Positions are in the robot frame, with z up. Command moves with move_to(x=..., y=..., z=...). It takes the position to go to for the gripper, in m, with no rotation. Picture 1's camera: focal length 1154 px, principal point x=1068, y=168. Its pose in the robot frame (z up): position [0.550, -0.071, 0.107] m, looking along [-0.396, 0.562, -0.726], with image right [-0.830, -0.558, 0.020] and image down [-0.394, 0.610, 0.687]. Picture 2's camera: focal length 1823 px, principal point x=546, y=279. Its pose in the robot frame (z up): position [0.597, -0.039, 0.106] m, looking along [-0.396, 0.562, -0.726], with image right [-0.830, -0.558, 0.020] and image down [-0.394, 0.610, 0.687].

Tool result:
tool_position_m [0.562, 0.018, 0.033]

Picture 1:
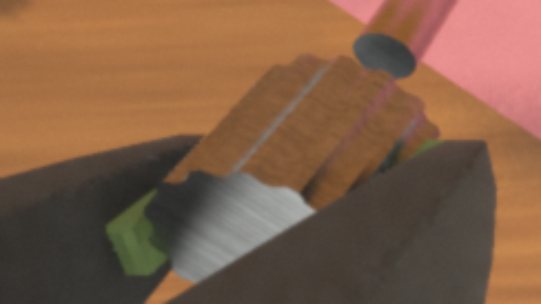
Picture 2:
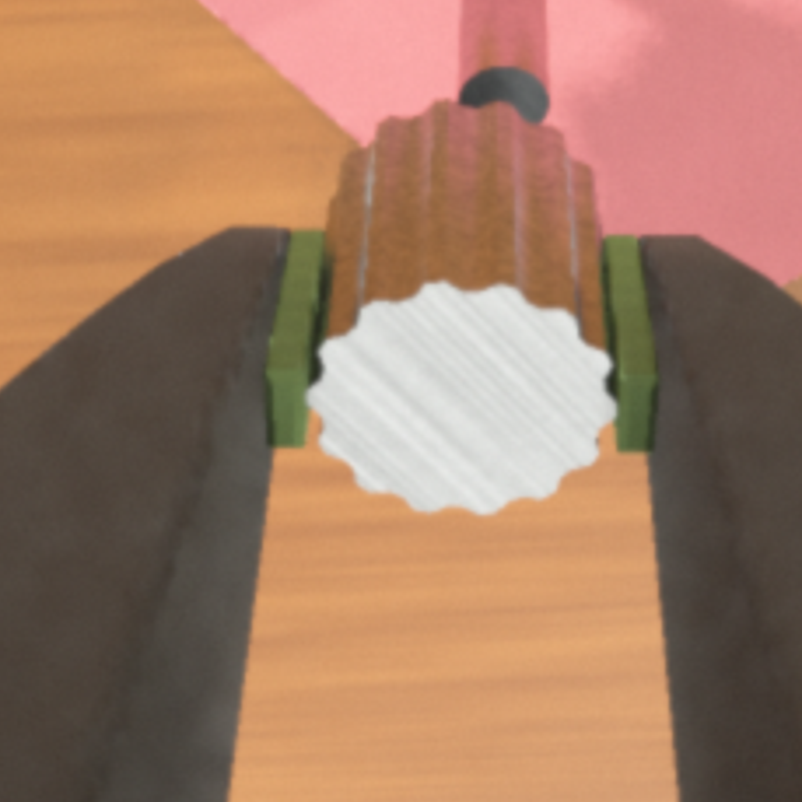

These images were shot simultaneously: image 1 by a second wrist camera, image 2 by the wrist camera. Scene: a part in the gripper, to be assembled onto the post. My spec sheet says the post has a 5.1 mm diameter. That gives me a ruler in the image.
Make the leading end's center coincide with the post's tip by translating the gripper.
move_to(x=0.562, y=0.014, z=0.028)
